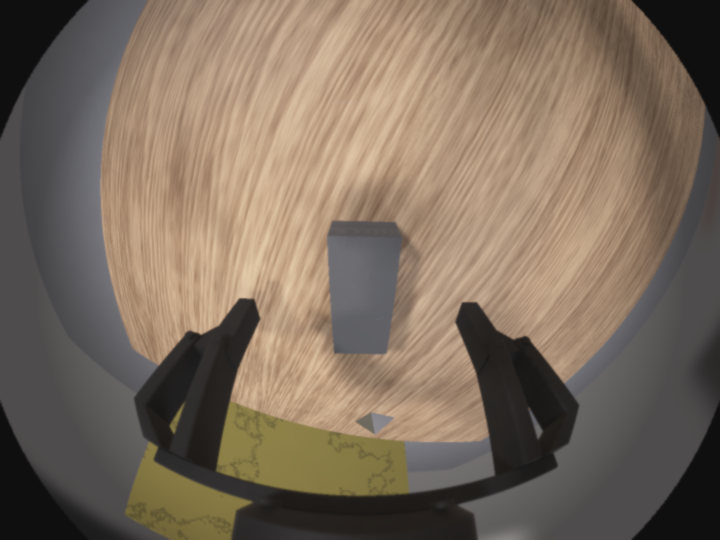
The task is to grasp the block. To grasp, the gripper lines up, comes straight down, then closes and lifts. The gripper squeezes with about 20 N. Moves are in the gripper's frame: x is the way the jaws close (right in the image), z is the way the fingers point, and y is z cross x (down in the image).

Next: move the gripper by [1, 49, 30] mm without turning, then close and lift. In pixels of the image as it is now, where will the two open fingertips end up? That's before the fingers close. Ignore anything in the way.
[288, 334] and [429, 336]

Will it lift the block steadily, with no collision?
Yes

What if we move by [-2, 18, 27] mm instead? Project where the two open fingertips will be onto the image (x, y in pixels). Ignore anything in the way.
[275, 304] and [433, 306]

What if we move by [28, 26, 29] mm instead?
[322, 314] and [471, 313]

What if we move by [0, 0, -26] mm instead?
[239, 347] and [475, 350]

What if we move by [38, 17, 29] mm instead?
[337, 303] and [486, 302]

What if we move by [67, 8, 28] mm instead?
[385, 293] and [523, 291]
